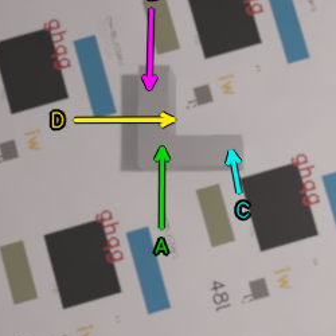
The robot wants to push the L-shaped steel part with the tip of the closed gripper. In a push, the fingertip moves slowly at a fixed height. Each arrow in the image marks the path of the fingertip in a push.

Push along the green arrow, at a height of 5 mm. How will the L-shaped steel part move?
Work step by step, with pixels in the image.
The push goes from (161, 227) to (162, 148).
In the image, it goes mostly up.
The center of mass is at (178, 133).
The push's line passes left of the center of mass.
Pushing up, left of the center of mass, turns it clockwise.
Answer: It slides, and turns clockwise by about 30° (seen from above).
